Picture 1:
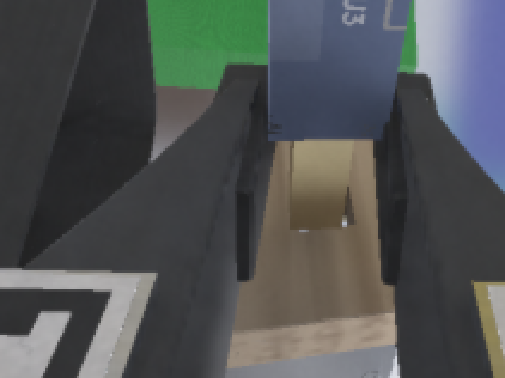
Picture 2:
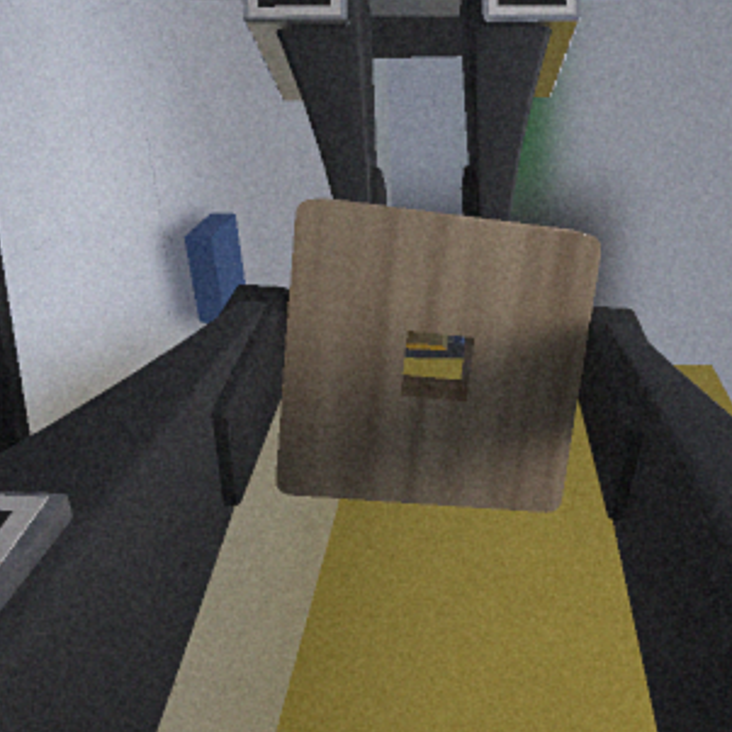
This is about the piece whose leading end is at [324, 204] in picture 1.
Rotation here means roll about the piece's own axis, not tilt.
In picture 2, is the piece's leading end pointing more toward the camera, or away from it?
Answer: Away
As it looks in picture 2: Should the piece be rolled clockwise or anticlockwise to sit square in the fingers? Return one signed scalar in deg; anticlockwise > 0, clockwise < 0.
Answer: 3
